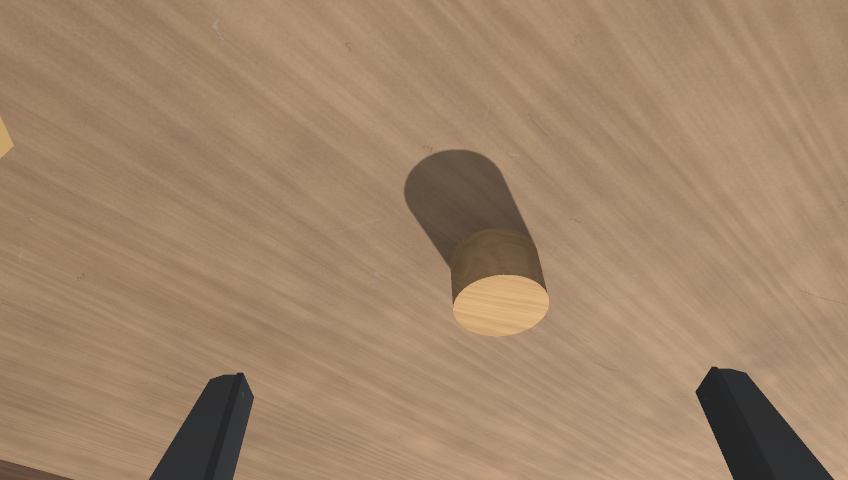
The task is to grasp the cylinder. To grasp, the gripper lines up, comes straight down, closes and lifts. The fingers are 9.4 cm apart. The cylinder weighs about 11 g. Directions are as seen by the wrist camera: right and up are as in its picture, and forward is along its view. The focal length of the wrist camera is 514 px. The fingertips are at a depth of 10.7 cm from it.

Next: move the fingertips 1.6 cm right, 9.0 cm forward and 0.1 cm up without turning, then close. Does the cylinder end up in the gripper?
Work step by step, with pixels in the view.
Open fingertips: [371, 314] and [617, 311]
Their height above the table: 1.0 cm
Way in: clear.
The fingers overlap it by 1.2 cm from their tips.
They only catch its edge, so the first finger pushes it aside.
Answer: No.

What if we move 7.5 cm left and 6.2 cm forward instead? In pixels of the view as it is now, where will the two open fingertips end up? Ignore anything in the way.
[84, 331] and [370, 327]

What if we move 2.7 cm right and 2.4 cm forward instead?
[387, 357] and [756, 353]
